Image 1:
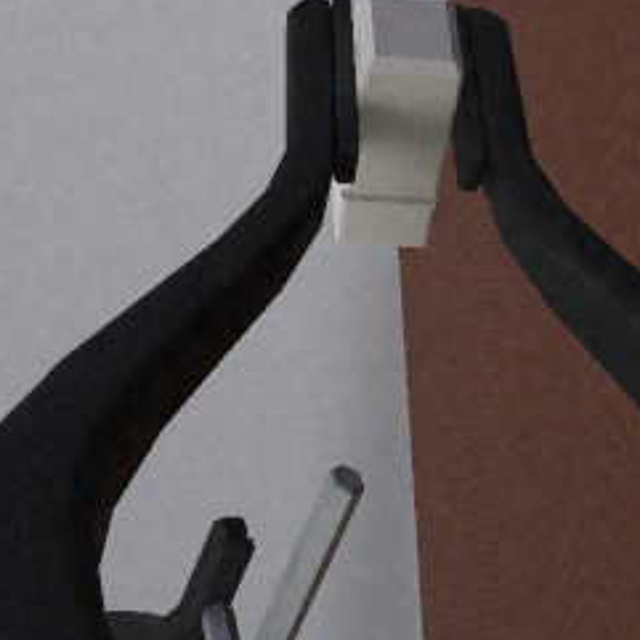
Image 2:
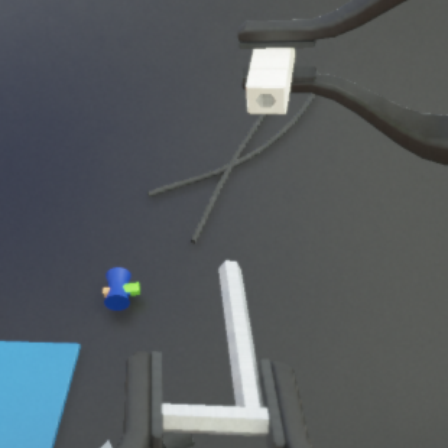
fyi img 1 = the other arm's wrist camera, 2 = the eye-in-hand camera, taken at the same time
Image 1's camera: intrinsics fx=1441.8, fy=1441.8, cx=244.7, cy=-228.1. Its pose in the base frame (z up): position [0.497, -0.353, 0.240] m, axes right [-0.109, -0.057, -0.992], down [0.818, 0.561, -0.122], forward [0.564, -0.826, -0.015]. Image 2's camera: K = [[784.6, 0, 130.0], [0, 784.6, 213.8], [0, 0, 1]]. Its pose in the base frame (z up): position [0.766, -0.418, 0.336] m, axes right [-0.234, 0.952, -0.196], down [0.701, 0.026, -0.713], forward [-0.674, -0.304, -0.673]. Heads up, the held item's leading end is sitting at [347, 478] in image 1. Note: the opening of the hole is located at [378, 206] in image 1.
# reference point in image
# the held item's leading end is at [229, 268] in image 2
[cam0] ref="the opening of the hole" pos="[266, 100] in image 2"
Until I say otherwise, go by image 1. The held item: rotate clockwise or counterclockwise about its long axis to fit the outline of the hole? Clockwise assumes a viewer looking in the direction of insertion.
Counterclockwise
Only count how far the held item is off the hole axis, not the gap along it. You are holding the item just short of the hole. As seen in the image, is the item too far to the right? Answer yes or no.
Yes
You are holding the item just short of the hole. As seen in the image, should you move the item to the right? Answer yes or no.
No
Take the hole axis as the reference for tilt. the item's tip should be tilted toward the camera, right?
yes
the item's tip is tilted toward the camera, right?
no
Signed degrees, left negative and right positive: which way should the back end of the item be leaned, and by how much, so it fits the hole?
+10.8°
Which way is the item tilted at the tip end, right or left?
Right
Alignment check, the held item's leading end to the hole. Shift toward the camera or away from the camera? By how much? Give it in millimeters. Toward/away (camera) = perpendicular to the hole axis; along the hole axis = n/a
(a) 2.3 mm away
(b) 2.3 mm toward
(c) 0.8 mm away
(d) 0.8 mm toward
b
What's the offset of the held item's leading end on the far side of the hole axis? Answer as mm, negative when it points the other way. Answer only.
2.3
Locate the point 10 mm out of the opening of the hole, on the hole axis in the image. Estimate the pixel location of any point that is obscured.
[366, 271]
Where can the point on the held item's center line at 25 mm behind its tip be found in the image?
[279, 626]
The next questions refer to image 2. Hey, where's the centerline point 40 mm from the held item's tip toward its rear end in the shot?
[250, 413]
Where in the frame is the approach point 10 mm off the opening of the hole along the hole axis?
[261, 127]
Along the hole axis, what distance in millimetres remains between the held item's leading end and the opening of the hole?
50.9 mm
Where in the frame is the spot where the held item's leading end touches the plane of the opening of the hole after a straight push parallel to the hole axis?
[259, 108]
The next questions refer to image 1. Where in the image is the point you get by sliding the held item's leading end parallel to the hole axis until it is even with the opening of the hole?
[403, 193]
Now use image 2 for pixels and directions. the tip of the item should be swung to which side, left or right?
right
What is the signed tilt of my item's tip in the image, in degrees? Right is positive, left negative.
-11.1°
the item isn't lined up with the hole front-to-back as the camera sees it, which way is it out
back, away from the camera
